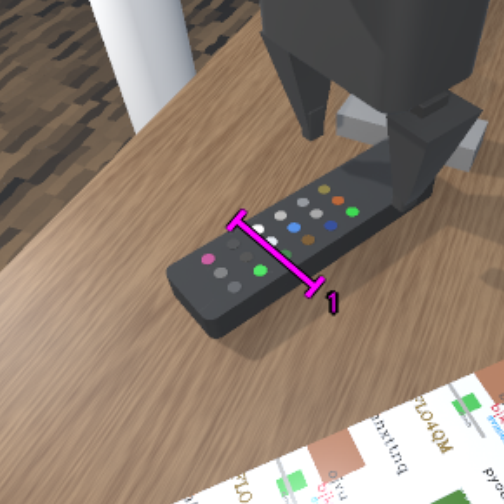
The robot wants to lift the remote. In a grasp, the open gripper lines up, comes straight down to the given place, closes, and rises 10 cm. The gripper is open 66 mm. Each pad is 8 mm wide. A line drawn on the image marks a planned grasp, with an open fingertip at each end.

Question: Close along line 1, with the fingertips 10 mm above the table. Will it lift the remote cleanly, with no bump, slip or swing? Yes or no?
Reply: Yes
